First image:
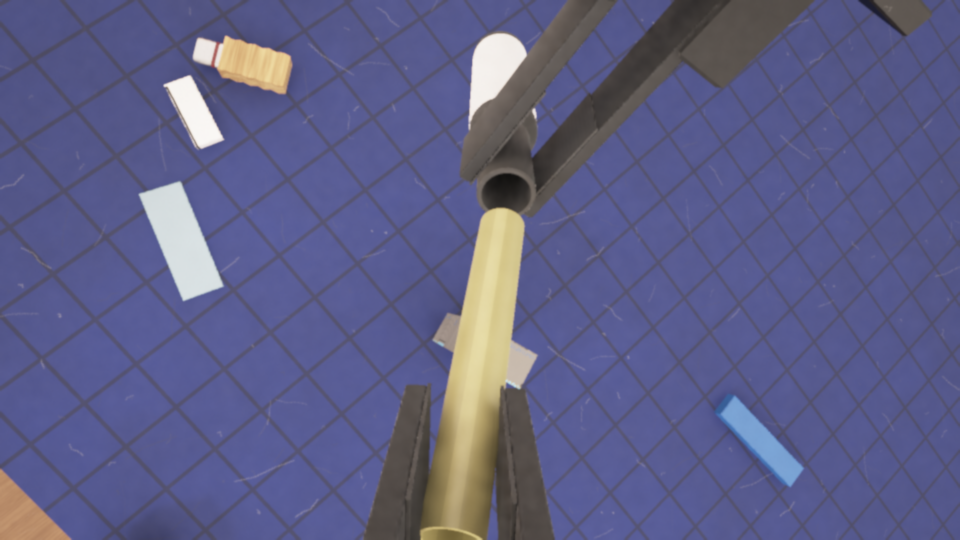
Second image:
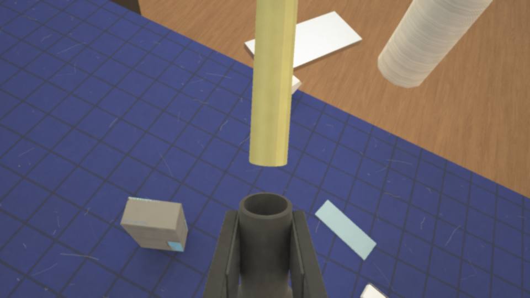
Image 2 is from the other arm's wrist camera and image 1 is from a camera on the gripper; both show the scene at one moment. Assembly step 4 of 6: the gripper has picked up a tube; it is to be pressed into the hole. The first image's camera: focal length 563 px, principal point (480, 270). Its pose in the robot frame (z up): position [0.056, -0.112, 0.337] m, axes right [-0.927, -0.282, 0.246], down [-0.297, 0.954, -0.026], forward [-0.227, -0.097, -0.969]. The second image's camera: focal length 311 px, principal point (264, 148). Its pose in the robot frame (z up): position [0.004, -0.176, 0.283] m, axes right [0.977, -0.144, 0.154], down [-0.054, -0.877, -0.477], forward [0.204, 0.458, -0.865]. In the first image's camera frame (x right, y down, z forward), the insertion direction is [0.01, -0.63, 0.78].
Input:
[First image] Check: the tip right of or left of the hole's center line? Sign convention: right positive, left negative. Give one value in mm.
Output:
-1
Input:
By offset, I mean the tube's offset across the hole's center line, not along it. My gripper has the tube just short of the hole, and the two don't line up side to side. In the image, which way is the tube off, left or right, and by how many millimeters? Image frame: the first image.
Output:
Left, 1 mm
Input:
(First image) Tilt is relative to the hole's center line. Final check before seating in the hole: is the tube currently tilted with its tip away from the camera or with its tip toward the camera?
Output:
It is tilted with its tip 6° toward the camera.
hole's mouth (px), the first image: (506, 195)
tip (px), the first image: (502, 225)
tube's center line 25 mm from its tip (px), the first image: (490, 300)
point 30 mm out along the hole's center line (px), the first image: (509, 265)
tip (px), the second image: (268, 162)
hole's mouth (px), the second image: (265, 203)
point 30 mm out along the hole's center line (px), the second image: (267, 103)
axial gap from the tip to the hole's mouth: 13 mm
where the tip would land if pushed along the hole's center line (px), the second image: (267, 201)
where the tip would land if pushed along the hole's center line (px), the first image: (501, 198)
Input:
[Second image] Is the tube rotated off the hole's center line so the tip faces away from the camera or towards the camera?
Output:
towards
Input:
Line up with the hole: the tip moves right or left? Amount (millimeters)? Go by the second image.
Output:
0 mm
